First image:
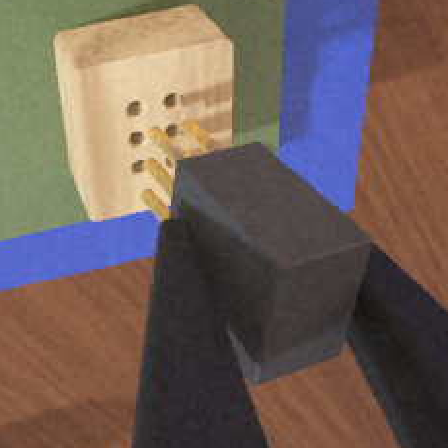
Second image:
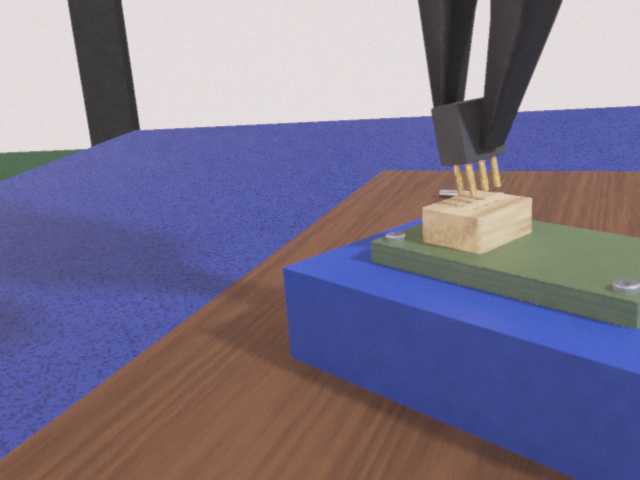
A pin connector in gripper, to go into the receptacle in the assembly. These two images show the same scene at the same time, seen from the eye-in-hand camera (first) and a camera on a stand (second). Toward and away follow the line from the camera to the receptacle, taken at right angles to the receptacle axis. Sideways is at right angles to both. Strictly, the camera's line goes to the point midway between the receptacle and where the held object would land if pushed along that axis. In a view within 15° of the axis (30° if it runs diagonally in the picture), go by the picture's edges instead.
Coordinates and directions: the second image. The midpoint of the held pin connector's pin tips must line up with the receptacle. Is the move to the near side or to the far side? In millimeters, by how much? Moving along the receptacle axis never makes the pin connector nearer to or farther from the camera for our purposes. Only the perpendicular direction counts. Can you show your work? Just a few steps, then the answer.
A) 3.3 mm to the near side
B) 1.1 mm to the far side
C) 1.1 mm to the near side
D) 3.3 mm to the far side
The second image: tip at [479, 190], receptacle at [477, 203]
The first image: tip at [166, 160], receptacle at [156, 135]
Let g be the gap along the axis, d the offset away from the second image's camera, and s the offset to the right in the second image
s ≈ 0.8 mm
In the second image it looks 3.8 mm out along the axis: 0.97 g + 0.25 d = 3.8
In the first image it looks 3.4 mm out along the axis: 0.68 g + 0.71 d + 0.19 s = 3.4
Solving: g = 3.6 mm, d = 1.1 mm
Answer: C
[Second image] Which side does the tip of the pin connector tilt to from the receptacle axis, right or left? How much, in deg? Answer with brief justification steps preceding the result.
Tip at [479, 190]
20 mm back along its center line: [467, 124]
If it were straight, that would be at [478, 123]
The difference has a component of 11.0 px left
At about 3.49 px/mm, that's 11.0 / 3.49 = 3.2 mm
Its rear end leans asin(3.2 / 20) = 9° that way, so its tip points right
Answer: 9° right
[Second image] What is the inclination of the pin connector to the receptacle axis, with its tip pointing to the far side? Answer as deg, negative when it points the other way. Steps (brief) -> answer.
Tip at [479, 190]
20 mm back along its center line: [467, 124]
If it were straight, that would be at [478, 123]
The difference has a component of 1.0 px to the far side
At about 0.52 px/mm, that's 1.0 / 0.52 = 1.9 mm
Its rear end leans asin(1.9 / 20) = 5° that way, so its tip points to the near side
Answer: -5
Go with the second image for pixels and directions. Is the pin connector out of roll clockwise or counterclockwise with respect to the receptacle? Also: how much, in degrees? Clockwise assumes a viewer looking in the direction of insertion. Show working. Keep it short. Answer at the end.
Across its tip, its midline runs from [465, 195] to [493, 186]
Matched to the receptacle, that would run from [467, 194] to [490, 186]
So it's rolled about 9° clockwise
Answer: 9° clockwise
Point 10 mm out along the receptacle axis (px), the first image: [185, 184]
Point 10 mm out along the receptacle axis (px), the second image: [476, 170]
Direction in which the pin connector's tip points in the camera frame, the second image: [0.21, 0.96, 0.16]
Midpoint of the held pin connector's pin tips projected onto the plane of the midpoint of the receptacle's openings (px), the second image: [479, 202]
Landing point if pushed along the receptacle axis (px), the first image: [157, 143]
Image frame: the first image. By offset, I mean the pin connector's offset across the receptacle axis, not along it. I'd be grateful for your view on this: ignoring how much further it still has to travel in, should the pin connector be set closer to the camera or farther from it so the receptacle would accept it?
closer
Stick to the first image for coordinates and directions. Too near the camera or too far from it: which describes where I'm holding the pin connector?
Too far from it.
